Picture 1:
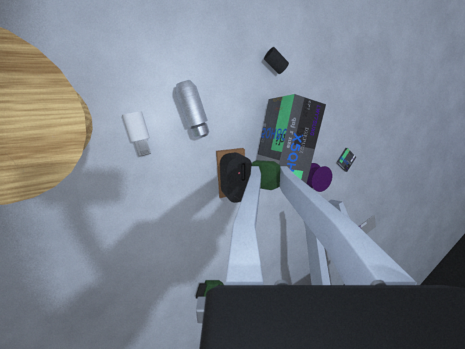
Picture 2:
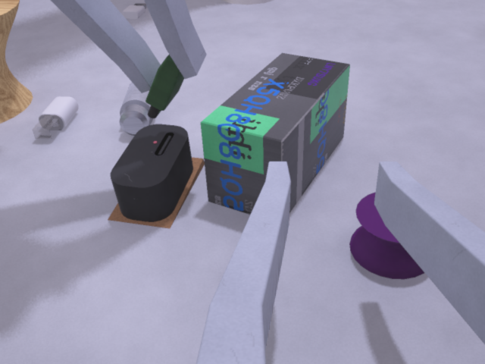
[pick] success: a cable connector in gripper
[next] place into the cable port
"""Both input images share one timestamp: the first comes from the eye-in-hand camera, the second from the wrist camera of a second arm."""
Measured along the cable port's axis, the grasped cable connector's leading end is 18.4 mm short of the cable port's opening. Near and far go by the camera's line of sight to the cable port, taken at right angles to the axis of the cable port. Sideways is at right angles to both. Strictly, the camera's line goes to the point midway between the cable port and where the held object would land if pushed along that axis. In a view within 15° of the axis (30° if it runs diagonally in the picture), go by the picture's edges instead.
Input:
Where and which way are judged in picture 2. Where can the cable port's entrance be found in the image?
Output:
(164, 143)

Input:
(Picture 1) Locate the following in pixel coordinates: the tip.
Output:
(248, 173)

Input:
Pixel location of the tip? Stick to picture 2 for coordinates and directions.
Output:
(157, 108)

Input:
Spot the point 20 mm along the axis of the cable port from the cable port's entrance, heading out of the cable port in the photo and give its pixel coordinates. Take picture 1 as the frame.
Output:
(251, 178)

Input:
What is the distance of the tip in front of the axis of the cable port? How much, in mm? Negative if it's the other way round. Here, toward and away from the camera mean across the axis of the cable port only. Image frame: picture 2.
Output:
-5.9

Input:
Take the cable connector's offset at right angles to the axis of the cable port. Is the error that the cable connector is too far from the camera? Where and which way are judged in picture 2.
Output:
Yes

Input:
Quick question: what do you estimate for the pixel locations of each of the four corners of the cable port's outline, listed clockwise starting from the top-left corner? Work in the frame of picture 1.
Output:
(241, 163), (245, 162), (245, 180), (241, 181)

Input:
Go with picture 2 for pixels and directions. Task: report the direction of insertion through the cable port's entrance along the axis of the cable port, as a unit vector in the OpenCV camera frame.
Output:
[0.06, 0.75, 0.65]

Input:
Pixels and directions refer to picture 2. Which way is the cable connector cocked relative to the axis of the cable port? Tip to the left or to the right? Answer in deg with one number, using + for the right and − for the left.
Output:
-27.5

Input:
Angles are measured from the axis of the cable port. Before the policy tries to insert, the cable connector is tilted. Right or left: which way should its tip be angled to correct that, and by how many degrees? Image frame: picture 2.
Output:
Right, 27.5 degrees

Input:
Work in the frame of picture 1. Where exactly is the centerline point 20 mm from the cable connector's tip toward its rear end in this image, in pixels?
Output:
(265, 175)

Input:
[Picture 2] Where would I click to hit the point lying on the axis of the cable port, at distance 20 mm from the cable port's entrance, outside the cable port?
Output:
(158, 112)

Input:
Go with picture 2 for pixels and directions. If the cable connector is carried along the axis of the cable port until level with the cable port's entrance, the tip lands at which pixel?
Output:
(162, 137)

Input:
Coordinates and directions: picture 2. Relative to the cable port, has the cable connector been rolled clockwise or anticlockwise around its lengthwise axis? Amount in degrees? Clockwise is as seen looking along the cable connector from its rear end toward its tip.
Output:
0.0 degrees

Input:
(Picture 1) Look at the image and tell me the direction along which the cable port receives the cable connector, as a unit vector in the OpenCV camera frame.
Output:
[-0.38, -0.30, 0.87]

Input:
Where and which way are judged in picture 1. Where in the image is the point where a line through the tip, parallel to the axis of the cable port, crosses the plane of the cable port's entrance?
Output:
(241, 168)

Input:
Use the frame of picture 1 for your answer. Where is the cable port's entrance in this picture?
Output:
(243, 172)

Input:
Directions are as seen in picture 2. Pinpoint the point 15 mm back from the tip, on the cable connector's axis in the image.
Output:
(166, 85)

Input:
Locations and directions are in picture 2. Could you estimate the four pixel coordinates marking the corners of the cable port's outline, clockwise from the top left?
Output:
(166, 132), (175, 132), (162, 156), (153, 155)
